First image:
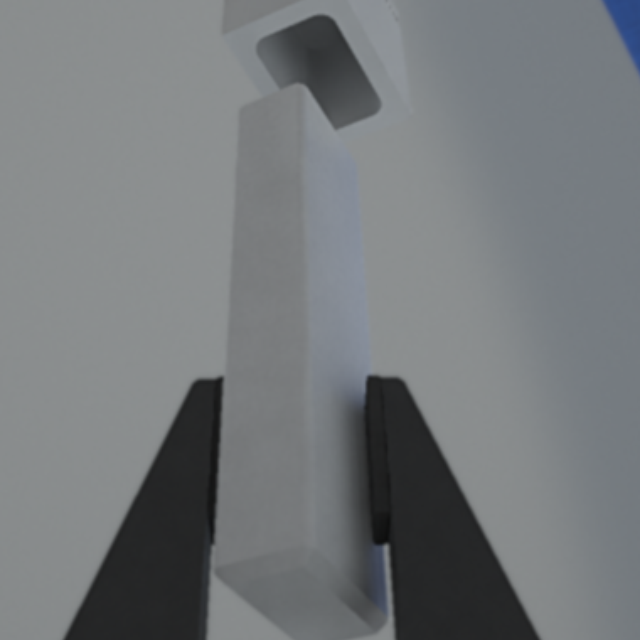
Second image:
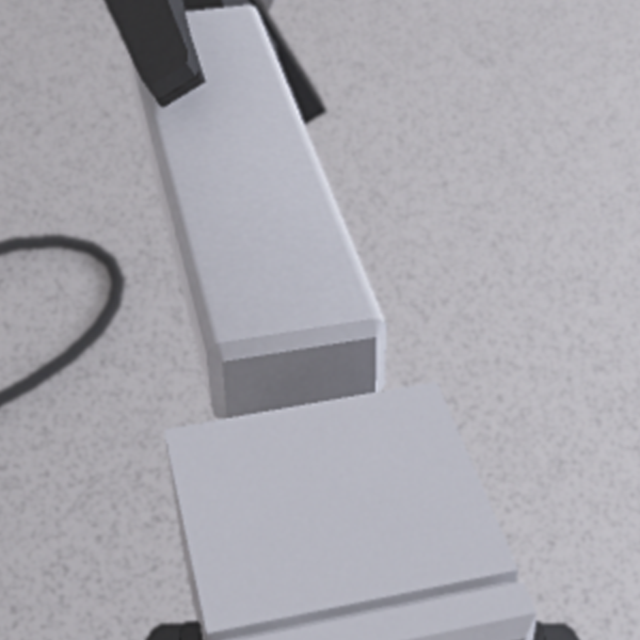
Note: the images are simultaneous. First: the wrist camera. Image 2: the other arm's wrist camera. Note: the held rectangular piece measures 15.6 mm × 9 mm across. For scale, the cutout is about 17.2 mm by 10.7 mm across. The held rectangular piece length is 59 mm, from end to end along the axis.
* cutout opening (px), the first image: [320, 77]
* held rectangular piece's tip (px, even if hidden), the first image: [298, 134]
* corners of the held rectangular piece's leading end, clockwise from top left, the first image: [247, 106], [298, 85], [347, 160], [299, 179]
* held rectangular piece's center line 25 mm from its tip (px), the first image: [300, 289]
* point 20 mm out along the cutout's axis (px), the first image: [324, 187]
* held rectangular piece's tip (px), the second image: [301, 378]
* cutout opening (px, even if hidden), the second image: [306, 472]
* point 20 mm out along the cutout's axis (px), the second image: [259, 322]
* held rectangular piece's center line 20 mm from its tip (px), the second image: [256, 241]
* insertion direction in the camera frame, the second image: [0.25, 0.70, -0.67]
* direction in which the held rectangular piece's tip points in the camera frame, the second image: [0.25, 0.70, -0.67]
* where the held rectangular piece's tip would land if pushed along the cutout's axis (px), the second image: [320, 438]
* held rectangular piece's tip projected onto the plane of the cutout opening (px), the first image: [298, 96]

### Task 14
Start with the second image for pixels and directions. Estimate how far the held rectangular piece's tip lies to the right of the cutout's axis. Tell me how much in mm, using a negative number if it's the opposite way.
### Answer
+2.0

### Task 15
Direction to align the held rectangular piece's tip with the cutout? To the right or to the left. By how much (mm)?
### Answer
2.0 mm left

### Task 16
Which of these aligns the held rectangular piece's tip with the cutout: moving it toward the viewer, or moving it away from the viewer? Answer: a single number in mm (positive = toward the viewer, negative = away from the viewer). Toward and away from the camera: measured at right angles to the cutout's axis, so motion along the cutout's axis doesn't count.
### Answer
-3.4

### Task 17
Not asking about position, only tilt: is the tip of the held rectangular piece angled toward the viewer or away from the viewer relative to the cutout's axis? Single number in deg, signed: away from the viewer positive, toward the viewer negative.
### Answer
0.0

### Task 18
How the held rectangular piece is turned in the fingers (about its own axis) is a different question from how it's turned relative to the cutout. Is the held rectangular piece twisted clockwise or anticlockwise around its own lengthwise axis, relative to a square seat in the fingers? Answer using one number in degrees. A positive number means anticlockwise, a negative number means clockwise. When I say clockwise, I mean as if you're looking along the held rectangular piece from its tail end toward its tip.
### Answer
+27.2
